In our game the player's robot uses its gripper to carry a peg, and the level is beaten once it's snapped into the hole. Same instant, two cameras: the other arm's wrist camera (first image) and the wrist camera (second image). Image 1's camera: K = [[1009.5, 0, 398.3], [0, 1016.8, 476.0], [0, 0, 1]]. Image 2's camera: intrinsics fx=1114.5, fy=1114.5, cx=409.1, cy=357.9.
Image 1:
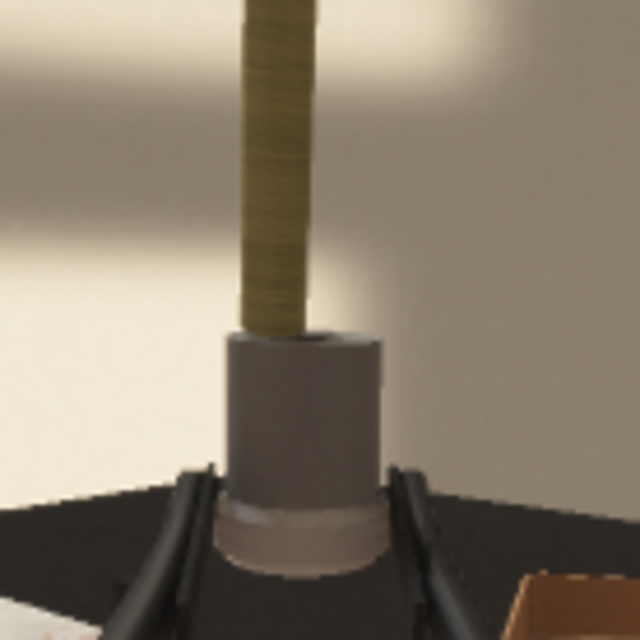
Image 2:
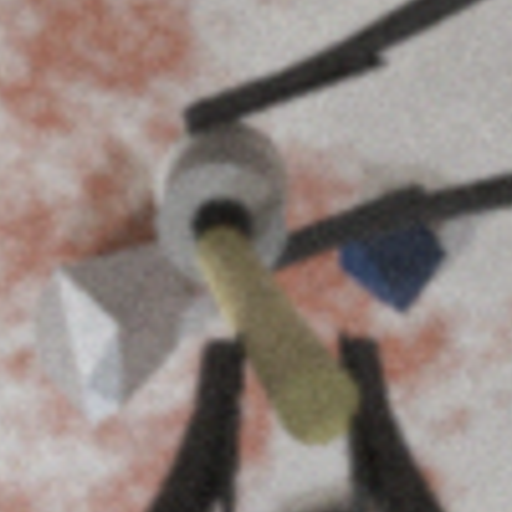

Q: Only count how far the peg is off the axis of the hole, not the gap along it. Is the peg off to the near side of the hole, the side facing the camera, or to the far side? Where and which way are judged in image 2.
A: far
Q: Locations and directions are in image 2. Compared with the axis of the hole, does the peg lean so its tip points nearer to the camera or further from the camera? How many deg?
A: 5° further
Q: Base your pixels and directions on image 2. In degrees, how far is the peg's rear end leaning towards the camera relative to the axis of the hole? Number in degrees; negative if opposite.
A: 5
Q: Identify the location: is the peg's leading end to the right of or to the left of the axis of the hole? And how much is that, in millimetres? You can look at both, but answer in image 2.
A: 0.2 mm right
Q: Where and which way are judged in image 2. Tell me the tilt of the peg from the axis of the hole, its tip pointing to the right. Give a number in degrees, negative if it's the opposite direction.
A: -8
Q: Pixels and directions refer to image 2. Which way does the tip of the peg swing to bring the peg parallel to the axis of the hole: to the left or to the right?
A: right
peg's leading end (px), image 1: [273, 328]
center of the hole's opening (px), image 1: [303, 336]
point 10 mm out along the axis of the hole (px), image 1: [304, 250]
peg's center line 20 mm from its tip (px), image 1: [276, 153]
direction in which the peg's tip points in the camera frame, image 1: [-0.07, 0.92, 0.38]
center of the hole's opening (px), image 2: [222, 226]
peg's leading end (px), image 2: [222, 253]
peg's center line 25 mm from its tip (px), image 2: [250, 296]
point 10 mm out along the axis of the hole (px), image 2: [221, 246]
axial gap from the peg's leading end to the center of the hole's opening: 0.8 mm
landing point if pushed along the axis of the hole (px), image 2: [223, 251]
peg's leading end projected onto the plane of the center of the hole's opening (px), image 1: [273, 334]
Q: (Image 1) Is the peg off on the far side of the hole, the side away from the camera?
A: Yes
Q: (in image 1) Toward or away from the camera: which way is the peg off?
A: Away from the camera
